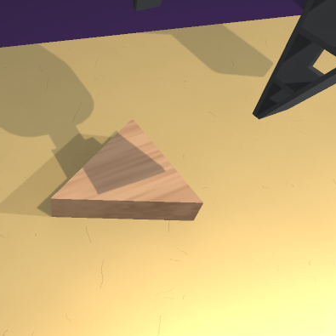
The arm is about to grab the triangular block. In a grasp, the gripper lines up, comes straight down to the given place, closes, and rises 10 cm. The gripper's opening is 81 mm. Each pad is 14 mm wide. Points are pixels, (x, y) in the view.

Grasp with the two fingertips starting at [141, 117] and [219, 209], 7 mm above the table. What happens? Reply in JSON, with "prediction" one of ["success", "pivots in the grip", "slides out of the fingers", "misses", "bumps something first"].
{"prediction": "misses"}
